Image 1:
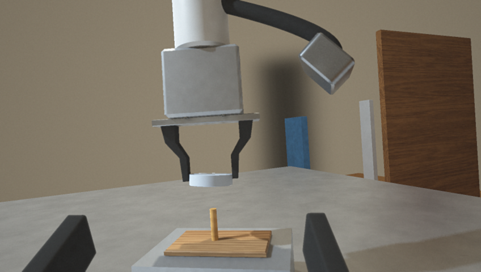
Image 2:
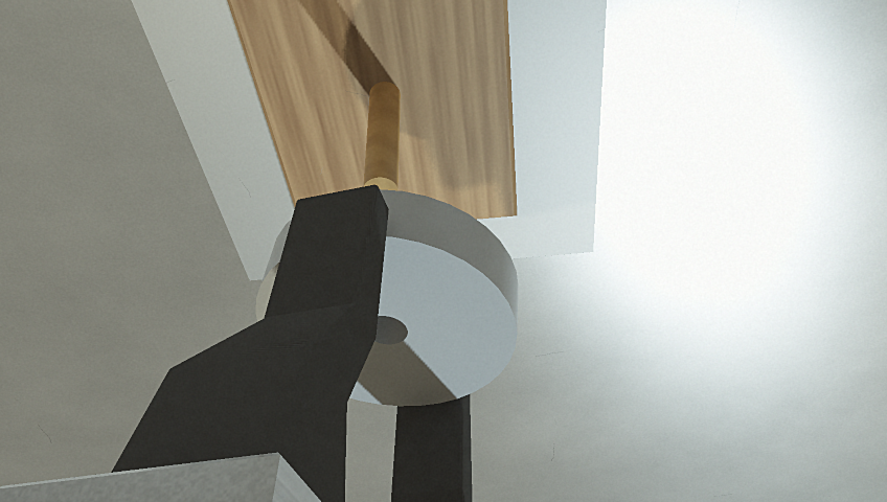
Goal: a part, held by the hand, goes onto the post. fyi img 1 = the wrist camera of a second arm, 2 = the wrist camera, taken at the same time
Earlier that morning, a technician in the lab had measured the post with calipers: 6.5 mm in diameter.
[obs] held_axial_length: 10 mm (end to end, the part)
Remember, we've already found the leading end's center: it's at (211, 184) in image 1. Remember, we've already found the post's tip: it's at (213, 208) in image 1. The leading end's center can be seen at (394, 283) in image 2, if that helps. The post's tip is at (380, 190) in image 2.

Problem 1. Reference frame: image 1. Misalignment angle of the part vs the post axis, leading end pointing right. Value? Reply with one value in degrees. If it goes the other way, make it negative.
-4
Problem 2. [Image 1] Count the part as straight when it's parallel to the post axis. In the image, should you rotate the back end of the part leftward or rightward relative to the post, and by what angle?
Leftward, 4°
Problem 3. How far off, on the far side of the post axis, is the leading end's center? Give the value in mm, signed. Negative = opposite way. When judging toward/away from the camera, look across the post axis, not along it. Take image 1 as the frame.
-3.2
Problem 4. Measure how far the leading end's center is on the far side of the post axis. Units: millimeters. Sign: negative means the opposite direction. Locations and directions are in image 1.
-3.2
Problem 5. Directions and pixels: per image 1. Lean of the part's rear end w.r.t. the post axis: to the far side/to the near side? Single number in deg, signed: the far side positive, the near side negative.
+5
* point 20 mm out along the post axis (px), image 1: (211, 188)
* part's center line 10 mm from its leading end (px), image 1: (211, 174)
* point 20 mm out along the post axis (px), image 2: (376, 270)
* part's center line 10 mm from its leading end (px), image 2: (385, 329)
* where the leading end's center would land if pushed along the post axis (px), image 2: (396, 186)
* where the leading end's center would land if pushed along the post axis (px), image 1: (212, 209)
